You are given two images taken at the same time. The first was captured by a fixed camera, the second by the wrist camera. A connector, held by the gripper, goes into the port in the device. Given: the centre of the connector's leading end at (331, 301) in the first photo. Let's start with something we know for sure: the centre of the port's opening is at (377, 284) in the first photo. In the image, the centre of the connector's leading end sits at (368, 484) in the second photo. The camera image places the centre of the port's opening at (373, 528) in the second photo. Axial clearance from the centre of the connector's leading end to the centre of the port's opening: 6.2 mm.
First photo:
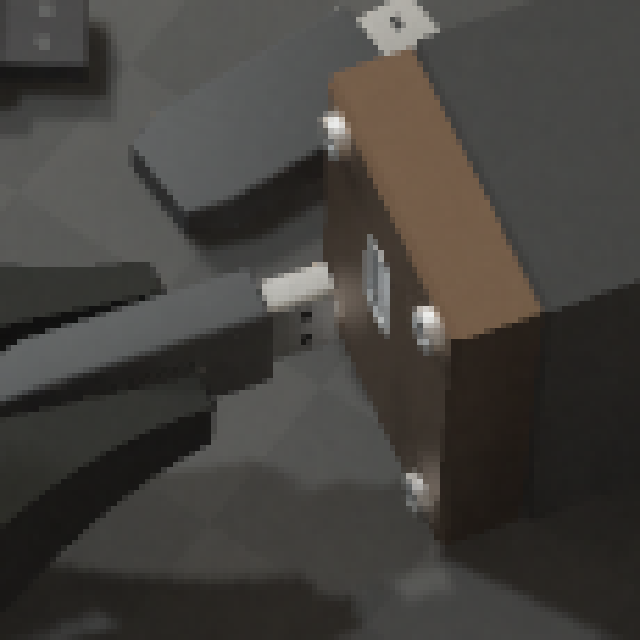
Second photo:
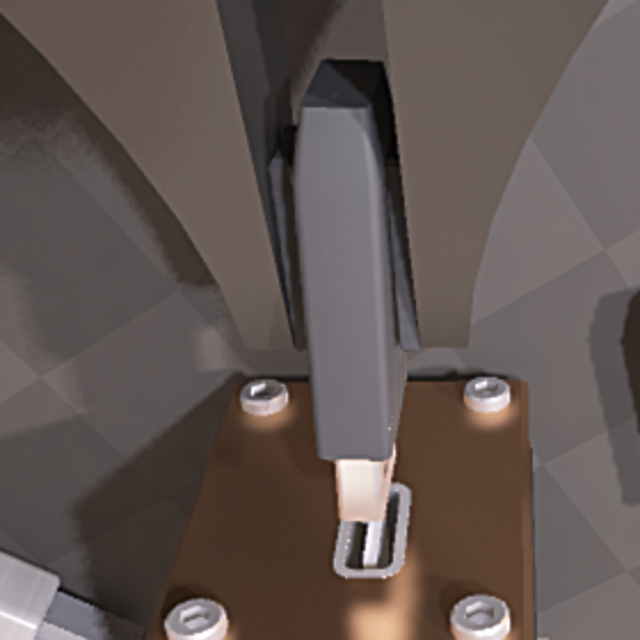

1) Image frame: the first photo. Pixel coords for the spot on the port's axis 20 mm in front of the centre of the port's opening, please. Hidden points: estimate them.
(227, 336)

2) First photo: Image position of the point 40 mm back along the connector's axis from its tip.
(23, 400)

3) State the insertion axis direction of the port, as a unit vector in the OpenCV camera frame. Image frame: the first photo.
[0.92, -0.33, 0.21]

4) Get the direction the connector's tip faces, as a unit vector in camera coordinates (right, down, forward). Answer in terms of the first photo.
[0.93, -0.31, 0.17]

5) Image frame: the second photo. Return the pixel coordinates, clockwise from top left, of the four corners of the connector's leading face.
(354, 448), (396, 449), (383, 523), (338, 522)

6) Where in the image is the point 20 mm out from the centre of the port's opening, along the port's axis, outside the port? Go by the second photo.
(357, 380)

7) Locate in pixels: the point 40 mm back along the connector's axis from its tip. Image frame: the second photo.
(346, 133)

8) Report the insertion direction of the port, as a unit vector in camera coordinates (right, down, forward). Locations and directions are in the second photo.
[0.00, 0.80, 0.60]

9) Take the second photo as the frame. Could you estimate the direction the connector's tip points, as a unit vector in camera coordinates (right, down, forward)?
[-0.03, 0.82, 0.58]

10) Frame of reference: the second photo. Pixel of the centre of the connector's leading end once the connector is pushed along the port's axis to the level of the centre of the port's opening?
(373, 528)

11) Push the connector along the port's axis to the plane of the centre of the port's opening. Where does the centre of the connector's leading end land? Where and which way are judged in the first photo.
(377, 285)

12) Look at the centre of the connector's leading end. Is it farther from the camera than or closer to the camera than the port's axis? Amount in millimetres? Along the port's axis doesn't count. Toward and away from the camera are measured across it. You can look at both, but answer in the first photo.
0 mm

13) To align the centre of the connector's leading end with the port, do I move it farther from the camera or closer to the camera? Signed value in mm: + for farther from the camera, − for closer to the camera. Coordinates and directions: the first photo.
0

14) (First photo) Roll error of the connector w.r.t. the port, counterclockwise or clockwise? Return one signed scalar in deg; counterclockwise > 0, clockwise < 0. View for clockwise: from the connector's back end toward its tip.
-1

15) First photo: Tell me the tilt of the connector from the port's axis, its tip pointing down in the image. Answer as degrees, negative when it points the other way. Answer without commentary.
1

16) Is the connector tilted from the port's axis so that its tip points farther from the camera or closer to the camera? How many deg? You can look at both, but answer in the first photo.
Closer, 2°

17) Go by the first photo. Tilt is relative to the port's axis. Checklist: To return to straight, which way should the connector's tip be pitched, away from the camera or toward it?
The tip should be pitched 2° away from the camera.

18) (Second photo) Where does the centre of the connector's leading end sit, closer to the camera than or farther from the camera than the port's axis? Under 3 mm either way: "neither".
neither
